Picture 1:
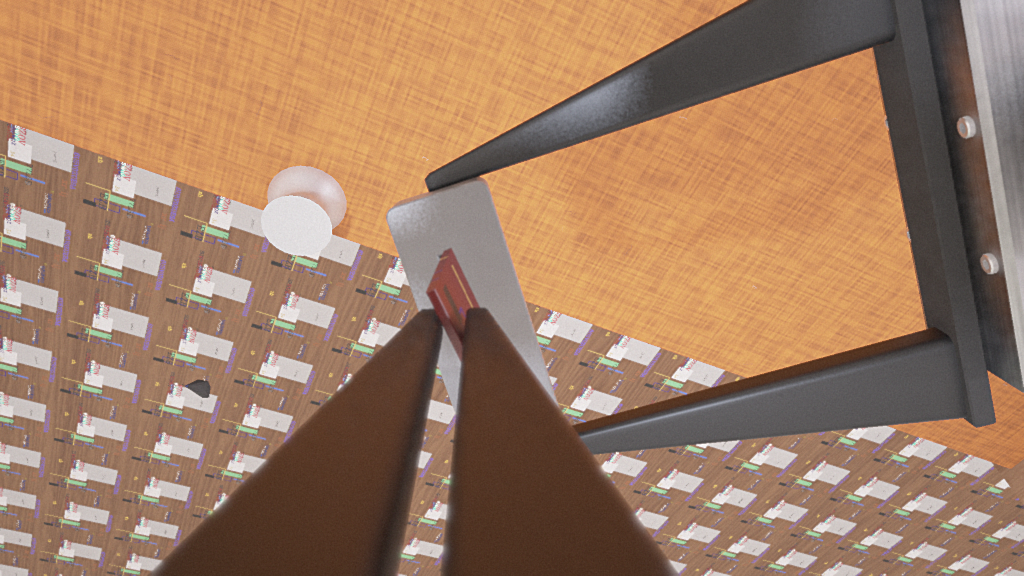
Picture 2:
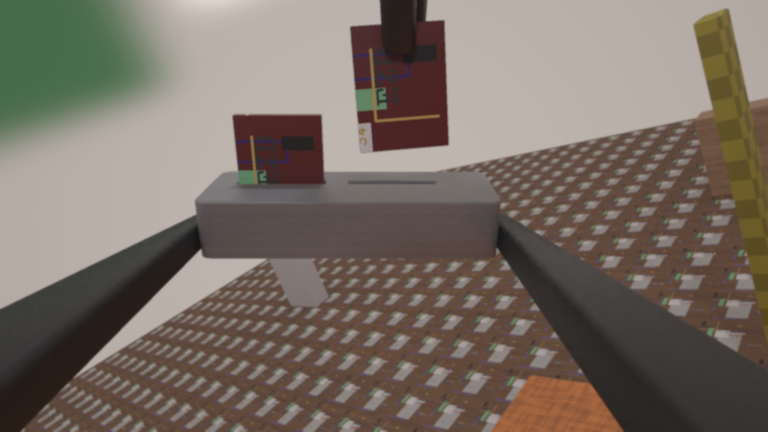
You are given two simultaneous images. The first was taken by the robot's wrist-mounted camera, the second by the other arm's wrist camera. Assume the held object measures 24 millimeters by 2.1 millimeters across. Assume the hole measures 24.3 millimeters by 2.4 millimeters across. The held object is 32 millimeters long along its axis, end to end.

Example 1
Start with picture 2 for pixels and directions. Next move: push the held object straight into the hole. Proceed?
No. Swing the held object's rear end 4° to the right and 5° toward the viewer, pivoting on its leading end. Roll it 6° clockwise, as seen from its rear end. Move the held object 3.3 mm to the left and 4.2 mm away from the viewer. Then guide it straight in.
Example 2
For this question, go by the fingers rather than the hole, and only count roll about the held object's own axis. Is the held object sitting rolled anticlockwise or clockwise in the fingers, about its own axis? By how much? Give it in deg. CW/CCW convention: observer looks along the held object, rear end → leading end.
anticlockwise, 23°
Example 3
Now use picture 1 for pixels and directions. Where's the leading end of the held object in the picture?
(467, 291)
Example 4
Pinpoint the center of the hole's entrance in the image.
(457, 297)
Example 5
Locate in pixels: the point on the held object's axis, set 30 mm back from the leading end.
(456, 336)
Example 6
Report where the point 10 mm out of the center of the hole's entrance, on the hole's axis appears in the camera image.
(455, 307)
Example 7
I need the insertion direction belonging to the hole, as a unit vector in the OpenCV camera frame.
[-0.04, -0.23, 0.97]
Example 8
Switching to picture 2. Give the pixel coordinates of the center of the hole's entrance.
(392, 182)
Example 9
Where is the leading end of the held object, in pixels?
(404, 148)
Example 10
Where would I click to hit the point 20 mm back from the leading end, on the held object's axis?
(400, 72)
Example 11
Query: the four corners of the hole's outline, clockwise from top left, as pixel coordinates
(349, 180), (434, 181), (435, 183), (349, 183)
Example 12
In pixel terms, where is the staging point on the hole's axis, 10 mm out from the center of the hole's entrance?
(392, 148)
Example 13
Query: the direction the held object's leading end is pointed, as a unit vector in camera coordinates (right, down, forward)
[0.07, 0.96, 0.28]
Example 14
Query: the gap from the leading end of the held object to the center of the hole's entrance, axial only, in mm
10.8 mm
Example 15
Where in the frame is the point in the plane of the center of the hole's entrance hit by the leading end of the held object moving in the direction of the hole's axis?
(403, 187)
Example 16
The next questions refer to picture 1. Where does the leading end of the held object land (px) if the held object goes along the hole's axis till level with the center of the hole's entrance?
(468, 281)
